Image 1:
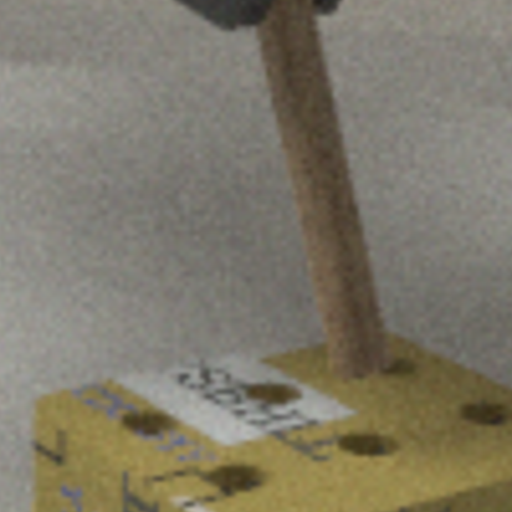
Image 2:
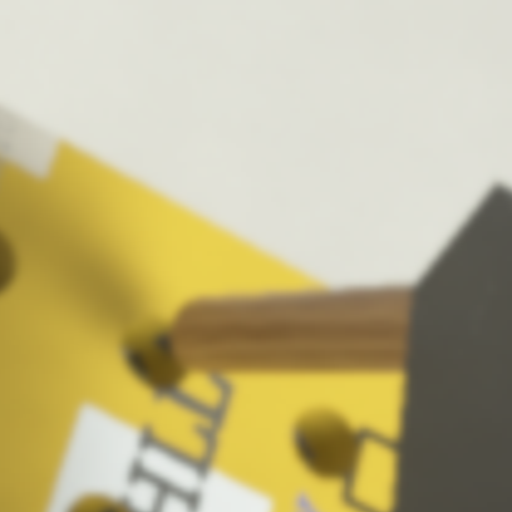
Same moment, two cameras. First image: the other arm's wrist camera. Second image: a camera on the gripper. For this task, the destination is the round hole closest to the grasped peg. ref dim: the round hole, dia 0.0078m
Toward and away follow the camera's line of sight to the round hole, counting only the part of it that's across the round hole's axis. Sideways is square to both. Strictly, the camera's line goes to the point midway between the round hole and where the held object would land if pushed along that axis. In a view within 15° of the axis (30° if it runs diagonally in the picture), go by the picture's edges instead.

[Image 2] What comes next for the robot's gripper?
Swing the grasped peg's back end 15 degrees toward the top of the picture and 11 degrees further from the camera, pivoting on its tip. Move the grasped peg 1.0 mm toward the top of the picture and 1.2 mm further from the camera. Then slide it straight in.
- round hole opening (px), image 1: (367, 444)
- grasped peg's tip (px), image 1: (363, 372)
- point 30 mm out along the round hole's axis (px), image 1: (386, 215)
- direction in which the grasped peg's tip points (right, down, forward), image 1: [0.26, 0.94, 0.23]
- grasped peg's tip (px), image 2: (202, 335)
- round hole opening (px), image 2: (156, 352)
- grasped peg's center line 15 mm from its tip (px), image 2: (290, 332)
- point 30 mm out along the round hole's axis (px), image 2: (326, 238)
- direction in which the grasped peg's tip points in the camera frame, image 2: [-0.41, 0.03, 0.91]
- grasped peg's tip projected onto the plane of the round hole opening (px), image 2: (154, 367)
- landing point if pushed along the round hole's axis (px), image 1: (358, 440)
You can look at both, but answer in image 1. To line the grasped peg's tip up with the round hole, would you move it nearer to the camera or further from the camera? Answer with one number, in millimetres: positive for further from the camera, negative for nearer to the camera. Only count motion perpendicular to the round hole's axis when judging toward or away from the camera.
-1.0
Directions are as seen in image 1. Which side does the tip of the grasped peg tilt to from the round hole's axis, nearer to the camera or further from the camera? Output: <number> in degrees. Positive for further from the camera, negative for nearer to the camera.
-9
